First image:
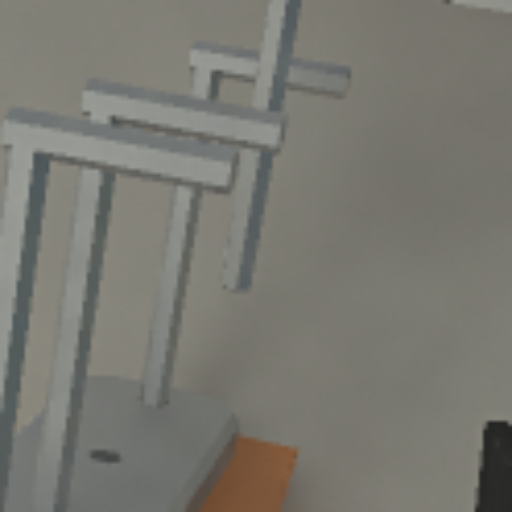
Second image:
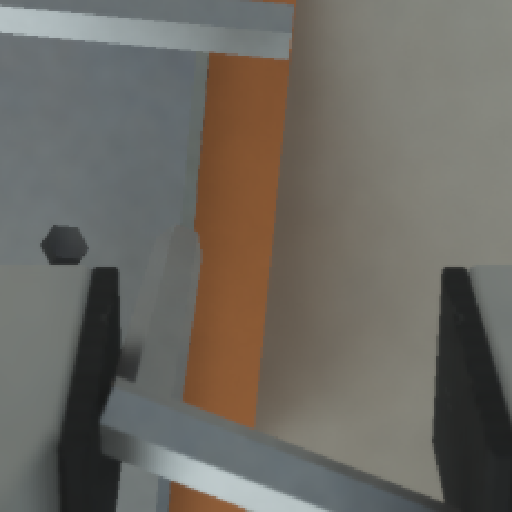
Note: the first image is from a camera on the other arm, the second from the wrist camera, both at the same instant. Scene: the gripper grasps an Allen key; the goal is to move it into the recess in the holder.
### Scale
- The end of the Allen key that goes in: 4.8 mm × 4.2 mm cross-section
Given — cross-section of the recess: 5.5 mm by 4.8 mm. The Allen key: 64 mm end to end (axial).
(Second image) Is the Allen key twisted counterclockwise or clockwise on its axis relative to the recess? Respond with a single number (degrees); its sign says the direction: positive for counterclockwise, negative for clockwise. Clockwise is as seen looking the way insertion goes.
-16
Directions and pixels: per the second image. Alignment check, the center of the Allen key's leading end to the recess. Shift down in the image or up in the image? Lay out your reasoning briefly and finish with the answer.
Tip at x=178, y=247, recess at x=64, y=246
Gap along the axis ≈ 27.3 mm
Pushed straight in, it lands at x=188, y=204
Its miss has a component of 42.7 px up in the image
Scale that way ≈ 8.71 px/mm
Offset = 42.7 / 8.71 = 4.9 mm
=> down
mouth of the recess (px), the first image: x=105, y=456
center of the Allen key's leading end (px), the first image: x=234, y=288
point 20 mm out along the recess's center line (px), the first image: x=125, y=327
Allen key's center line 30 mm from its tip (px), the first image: x=271, y=77
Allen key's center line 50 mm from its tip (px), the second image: x=150, y=379
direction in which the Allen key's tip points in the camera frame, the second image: [0.00, -0.19, 0.98]
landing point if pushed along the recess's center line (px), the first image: x=203, y=463
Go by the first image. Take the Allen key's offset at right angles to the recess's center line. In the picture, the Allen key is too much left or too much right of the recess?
Too much right
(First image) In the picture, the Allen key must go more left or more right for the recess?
More left
